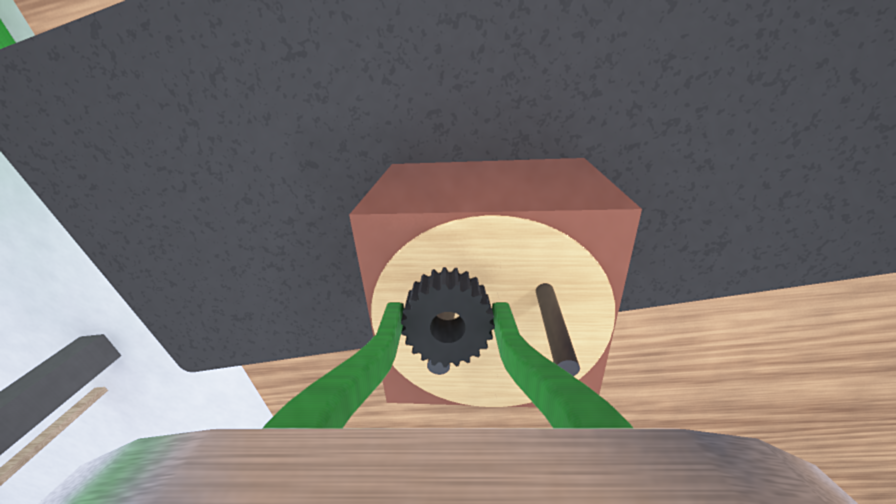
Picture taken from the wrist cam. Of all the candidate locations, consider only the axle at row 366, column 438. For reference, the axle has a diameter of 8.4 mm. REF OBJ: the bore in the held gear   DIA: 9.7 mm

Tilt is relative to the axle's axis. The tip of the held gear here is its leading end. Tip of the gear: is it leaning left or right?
Left.

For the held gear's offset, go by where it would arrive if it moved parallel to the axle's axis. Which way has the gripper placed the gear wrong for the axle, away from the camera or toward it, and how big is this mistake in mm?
Toward the camera, 30.6 mm.

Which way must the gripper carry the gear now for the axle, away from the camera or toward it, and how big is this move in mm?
Away from the camera, 30.6 mm.

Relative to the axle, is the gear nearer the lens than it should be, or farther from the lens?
Nearer

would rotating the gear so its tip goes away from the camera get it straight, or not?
no

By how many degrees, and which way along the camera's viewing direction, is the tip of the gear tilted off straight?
10° away from the camera

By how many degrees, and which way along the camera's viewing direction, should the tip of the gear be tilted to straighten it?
10° toward the camera
